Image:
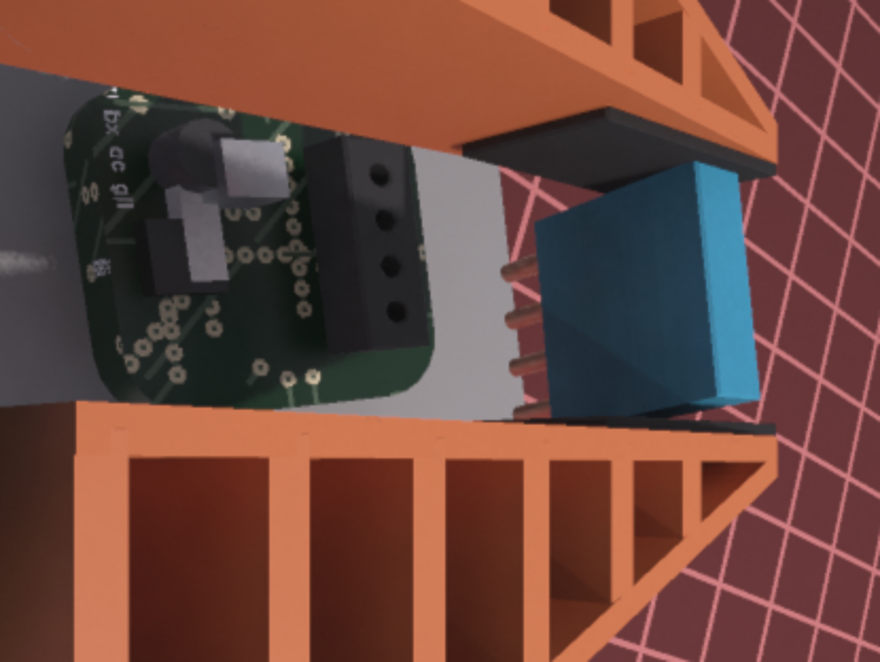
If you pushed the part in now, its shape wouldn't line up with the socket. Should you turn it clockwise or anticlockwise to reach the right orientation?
Turn it anticlockwise.
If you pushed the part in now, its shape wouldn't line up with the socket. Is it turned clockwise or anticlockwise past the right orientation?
It's turned clockwise past it.
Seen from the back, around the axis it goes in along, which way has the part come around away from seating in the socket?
Clockwise
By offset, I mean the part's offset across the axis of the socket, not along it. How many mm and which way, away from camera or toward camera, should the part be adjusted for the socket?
1.7 mm toward the camera.
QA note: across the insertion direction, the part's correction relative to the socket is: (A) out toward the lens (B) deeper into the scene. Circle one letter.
A
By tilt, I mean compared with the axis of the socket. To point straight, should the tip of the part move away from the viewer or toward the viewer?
away
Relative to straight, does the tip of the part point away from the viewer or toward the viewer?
toward
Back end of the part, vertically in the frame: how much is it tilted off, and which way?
7°, up
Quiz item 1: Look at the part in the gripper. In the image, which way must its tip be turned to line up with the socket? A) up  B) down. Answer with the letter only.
A
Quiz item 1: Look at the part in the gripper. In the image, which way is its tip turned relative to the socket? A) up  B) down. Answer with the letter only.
B
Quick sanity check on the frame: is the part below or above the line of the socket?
Below
